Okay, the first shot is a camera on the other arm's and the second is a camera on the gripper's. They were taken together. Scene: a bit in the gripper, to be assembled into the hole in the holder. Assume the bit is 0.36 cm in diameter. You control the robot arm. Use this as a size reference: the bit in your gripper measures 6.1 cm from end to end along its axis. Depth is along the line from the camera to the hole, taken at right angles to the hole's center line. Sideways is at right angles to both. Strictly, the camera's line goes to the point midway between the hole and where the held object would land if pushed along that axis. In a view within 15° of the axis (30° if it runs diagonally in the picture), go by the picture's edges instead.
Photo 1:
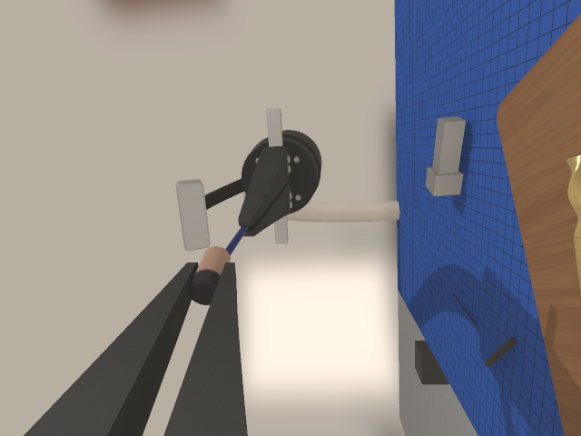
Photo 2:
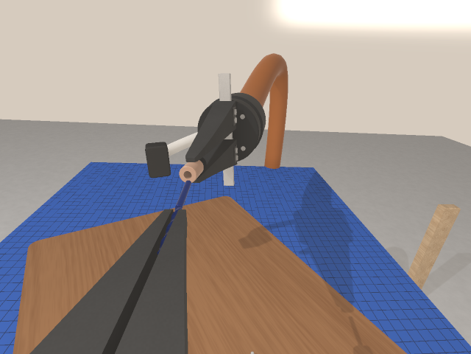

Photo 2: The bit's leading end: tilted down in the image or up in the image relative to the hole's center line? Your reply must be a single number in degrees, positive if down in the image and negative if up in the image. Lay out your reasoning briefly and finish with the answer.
Leading end at x=188, y=182
30 mm back along its center line: x=177, y=211
If it were straight, that would be at x=168, y=205
The difference has a component of 5.8 px down in the image
At about 1.79 px/mm, that's 5.8 / 1.79 = 3.2 mm
Its back end leans asin(3.2 / 30) = 6° that way, so its leading end points up in the image
Final answer: -6
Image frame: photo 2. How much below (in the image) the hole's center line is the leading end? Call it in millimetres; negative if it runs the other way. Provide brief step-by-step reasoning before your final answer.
Leading end at x=188, y=182, hole at x=187, y=175
Gap along the axis ≈ 5.7 mm
Pushed straight in, it lands at x=191, y=179
Its miss has a component of 3.9 px down in the image
Scale that way ≈ 1.5 px/mm
Offset = 3.9 / 1.5 = 2.6 mm
Final answer: +2.6
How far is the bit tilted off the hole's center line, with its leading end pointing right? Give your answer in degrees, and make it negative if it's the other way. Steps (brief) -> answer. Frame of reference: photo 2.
Leading end at x=188, y=182
30 mm back along its center line: x=177, y=211
If it were straight, that would be at x=168, y=205
The difference has a component of 7.6 px right
At about 1.9 px/mm, that's 7.6 / 1.9 = 4.0 mm
Its back end leans asin(4.0 / 30) = 8° that way, so its leading end points left
Final answer: -8
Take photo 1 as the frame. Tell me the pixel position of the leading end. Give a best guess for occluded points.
x=226, y=254
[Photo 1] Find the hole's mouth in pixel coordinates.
x=217, y=257
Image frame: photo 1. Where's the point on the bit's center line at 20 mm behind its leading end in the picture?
x=238, y=237
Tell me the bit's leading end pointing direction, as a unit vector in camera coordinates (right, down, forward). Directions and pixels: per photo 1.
[-0.11, 0.33, -0.94]
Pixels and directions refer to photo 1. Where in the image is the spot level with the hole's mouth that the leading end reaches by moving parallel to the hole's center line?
x=224, y=261
